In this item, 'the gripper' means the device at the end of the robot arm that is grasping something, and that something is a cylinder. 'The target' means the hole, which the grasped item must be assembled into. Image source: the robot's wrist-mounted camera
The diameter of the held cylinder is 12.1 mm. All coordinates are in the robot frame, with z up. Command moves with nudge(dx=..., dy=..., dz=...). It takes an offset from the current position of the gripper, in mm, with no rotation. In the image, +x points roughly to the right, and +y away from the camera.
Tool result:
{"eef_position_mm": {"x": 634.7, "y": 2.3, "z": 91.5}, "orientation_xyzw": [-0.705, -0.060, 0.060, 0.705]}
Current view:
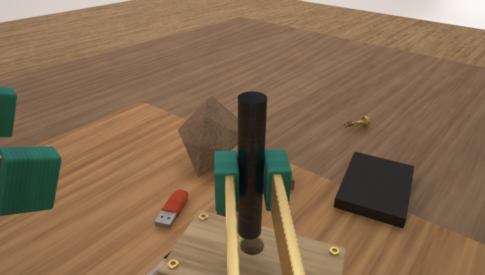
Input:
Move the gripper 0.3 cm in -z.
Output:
nudge(dx=0.0, dy=0.0, dz=-3.0)

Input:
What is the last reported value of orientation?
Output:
[-0.705, -0.060, 0.060, 0.705]
